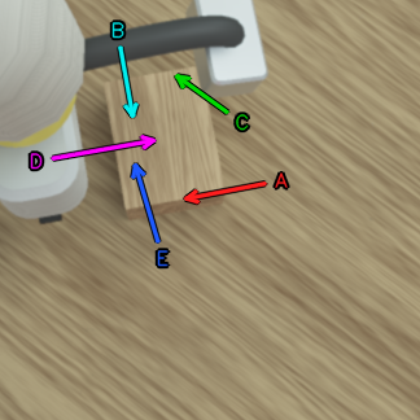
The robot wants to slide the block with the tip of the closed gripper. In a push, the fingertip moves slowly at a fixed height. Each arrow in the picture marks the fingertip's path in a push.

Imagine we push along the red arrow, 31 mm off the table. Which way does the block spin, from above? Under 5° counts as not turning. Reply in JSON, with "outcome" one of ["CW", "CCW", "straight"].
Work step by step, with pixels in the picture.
The push goes from (264, 183) to (186, 198).
In the picture, it goes mostly left.
The center of mass is at (164, 144). Projected to the push's height, it's at (163, 139).
The push's line passes below the center of mass.
Pushing left, below the center of mass, turns it clockwise.
Answer: {"outcome": "CW"}
